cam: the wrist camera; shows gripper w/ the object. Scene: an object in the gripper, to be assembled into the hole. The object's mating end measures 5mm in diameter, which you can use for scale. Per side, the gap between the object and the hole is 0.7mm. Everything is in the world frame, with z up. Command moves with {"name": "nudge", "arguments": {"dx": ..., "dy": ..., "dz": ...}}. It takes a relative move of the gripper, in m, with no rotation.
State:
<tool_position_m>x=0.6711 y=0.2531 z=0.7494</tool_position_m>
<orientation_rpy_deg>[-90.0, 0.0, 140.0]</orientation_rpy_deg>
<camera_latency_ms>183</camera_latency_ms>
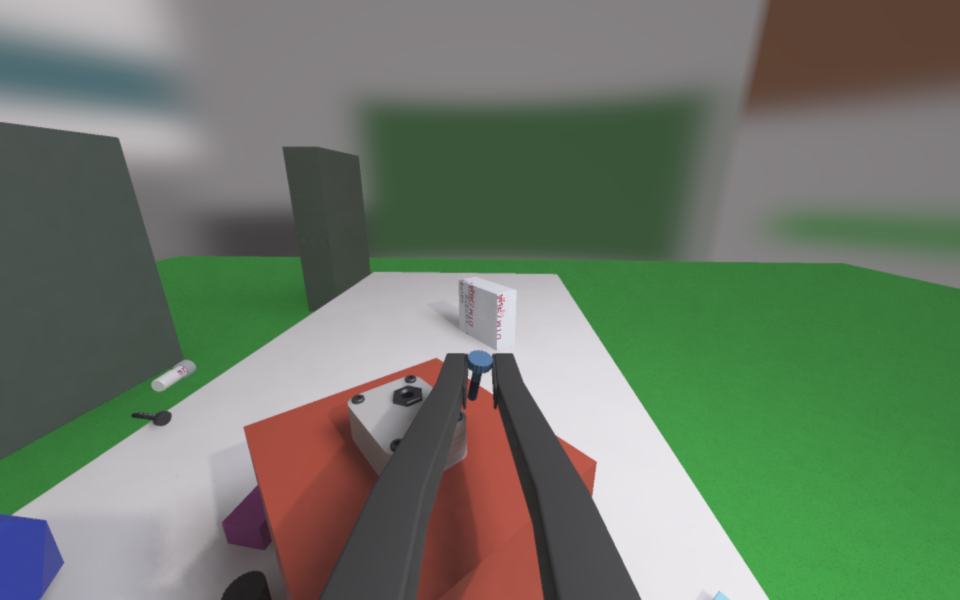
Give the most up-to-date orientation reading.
[-90.0, 0.0, 140.0]
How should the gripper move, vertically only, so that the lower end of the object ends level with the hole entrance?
{"name": "nudge", "arguments": {"dx": 0.0000, "dy": 0.0000, "dz": -0.0007}}
